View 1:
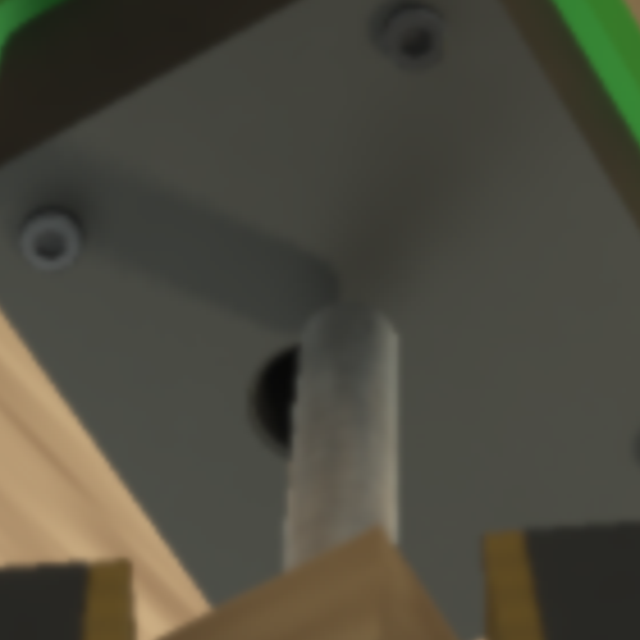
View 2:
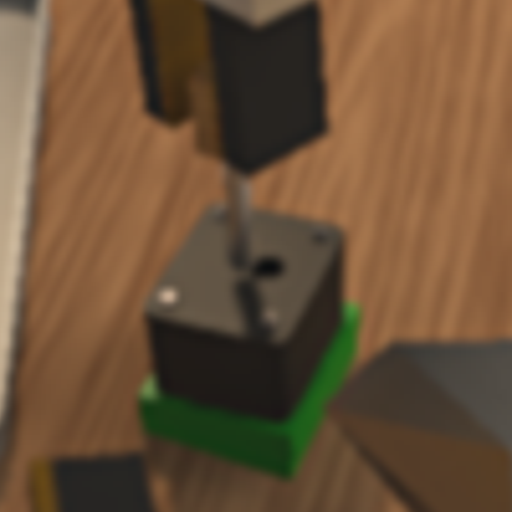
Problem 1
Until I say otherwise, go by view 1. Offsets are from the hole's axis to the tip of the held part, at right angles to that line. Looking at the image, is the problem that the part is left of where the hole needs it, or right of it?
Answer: It's right of it.
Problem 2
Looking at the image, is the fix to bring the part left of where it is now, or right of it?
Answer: The fix is to bring it left.
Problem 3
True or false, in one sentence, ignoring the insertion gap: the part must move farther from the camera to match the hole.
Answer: True, it must move farther from the camera.
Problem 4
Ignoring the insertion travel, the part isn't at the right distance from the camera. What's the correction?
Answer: Move it farther from the camera.
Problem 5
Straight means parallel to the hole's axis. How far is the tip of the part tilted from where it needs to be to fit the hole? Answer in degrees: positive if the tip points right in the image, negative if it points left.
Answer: +2°
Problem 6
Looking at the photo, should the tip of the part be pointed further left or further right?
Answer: It should be pointed further left.
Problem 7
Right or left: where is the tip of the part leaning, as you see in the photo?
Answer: right
